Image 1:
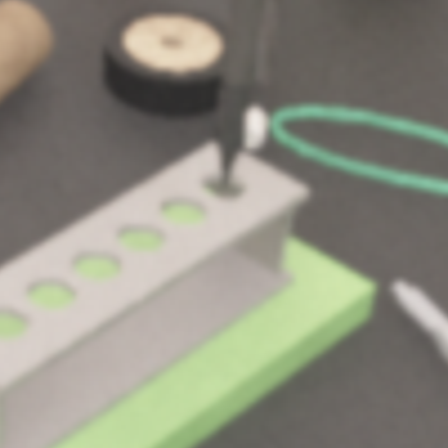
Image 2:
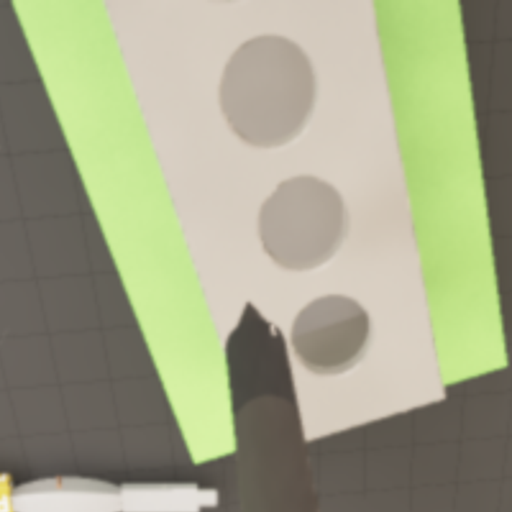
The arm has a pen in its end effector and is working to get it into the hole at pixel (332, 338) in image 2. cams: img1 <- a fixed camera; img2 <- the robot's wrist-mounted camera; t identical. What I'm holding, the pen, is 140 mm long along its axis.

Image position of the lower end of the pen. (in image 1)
(224, 186)
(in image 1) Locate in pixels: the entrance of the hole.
(224, 184)
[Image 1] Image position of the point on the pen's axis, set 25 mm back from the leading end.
(232, 120)
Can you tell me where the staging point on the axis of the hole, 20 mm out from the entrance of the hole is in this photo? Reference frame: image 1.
(230, 133)
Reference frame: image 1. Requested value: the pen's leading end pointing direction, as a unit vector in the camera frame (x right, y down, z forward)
[-0.07, 0.83, 0.55]
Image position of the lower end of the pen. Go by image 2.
(248, 304)
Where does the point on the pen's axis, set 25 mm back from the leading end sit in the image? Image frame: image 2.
(259, 375)
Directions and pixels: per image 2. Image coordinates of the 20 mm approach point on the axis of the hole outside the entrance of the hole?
(346, 389)
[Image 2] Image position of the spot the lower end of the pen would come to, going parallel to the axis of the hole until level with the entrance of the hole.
(243, 271)
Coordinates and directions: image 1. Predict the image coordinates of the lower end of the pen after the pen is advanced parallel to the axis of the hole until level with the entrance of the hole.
(220, 221)
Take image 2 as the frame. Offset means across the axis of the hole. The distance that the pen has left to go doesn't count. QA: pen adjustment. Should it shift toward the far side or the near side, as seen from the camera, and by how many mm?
Far side, 15.7 mm
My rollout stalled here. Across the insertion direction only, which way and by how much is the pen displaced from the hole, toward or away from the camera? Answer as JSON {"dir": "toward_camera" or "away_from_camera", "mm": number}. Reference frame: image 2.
{"dir": "toward_camera", "mm": 15.7}
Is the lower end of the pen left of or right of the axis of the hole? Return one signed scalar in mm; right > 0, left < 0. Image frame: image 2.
-12.8
